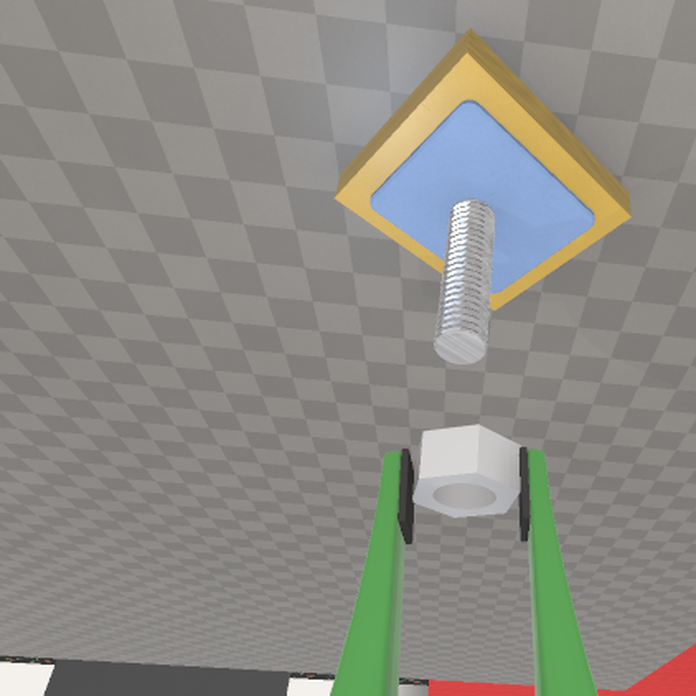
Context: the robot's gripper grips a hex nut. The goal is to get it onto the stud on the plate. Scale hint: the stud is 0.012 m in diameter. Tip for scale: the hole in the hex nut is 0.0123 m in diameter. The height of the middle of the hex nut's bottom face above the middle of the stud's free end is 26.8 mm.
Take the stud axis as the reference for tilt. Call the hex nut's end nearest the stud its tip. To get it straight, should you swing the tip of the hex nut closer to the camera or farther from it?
farther

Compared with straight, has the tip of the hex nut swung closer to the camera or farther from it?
closer

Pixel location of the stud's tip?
[460, 349]

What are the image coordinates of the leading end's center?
[467, 450]

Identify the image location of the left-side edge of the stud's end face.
[434, 346]

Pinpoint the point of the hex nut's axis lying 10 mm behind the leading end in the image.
[464, 495]

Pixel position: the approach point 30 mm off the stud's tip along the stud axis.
[449, 467]

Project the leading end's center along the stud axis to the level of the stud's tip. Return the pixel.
[475, 345]

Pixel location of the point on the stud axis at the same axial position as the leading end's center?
[450, 453]
